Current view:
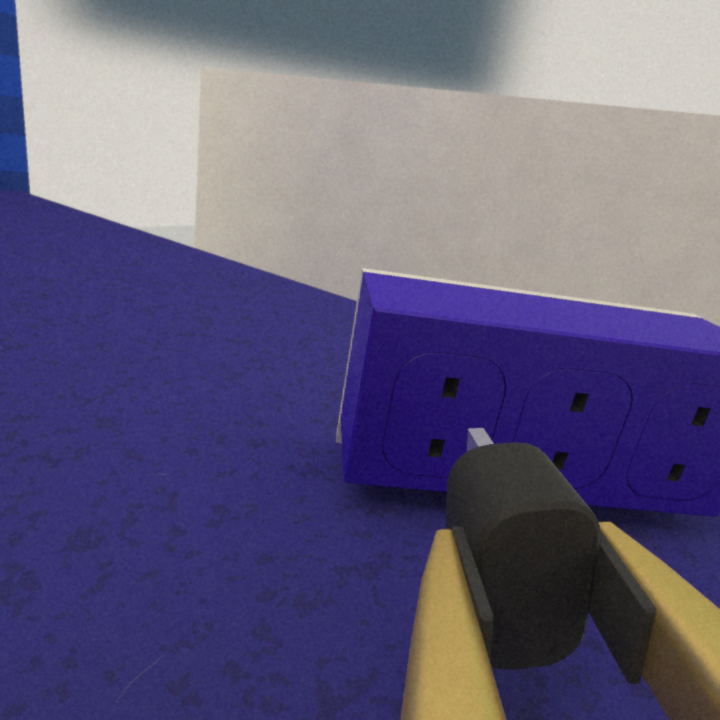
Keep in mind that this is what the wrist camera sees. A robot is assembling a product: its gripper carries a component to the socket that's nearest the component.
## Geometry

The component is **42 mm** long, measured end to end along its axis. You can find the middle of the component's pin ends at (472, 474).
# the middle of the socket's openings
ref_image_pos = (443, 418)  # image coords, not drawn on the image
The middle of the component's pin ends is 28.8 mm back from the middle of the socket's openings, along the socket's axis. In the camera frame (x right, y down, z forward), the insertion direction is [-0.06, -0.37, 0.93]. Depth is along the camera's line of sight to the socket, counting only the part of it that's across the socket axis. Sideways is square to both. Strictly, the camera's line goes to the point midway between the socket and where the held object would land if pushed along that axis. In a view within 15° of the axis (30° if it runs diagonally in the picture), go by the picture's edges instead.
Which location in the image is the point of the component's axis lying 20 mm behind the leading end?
(497, 522)
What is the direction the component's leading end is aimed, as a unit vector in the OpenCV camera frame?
[-0.08, -0.33, 0.94]
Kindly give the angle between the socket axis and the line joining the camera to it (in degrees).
31.7°
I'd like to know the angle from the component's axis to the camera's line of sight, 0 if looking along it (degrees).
36.6°
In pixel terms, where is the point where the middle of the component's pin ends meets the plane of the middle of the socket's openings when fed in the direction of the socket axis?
(449, 421)
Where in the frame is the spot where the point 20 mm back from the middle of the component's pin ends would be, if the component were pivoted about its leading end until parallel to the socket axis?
(494, 525)
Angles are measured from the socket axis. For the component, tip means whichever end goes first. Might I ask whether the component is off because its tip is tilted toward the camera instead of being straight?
No
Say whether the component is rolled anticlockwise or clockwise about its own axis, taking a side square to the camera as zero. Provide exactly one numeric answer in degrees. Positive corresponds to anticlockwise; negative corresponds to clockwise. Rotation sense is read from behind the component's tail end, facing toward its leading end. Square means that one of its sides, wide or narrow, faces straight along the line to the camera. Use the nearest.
-26.1
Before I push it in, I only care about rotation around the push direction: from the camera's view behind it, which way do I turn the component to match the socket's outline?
Clockwise
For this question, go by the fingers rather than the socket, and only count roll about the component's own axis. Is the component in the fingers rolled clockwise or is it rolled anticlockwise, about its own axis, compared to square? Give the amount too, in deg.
Anticlockwise, 0.1°
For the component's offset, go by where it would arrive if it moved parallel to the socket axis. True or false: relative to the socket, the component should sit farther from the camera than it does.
False
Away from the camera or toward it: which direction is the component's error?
Away from the camera.
